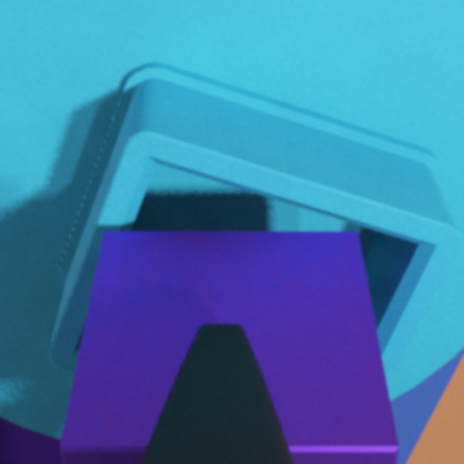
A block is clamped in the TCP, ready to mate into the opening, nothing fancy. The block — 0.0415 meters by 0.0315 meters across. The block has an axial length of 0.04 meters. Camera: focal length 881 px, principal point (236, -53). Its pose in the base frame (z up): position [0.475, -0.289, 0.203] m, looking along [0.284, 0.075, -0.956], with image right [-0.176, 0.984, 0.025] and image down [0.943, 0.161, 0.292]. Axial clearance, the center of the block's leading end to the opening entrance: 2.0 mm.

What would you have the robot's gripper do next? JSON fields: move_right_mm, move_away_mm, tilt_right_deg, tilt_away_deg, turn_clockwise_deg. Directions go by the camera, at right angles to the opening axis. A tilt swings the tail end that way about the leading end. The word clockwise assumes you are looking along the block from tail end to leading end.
{"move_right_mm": 3.6, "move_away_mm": 1.1, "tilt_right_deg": 2, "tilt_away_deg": -5, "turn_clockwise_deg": 20}
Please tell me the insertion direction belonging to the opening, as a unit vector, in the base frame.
[0.00, 0.00, -1.00]
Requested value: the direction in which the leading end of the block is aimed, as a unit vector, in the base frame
[-0.09, 0.01, -1.00]
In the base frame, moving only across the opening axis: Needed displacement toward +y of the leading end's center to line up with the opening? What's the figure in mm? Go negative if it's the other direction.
3.7
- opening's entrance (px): (252, 300)
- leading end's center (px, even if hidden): (231, 304)
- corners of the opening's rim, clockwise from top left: (155, 169), (421, 251), (338, 419), (86, 349)
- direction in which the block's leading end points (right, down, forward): [0.00, -0.37, 0.93]
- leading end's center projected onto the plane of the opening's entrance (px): (231, 296)
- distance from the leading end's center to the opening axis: 3.8 mm
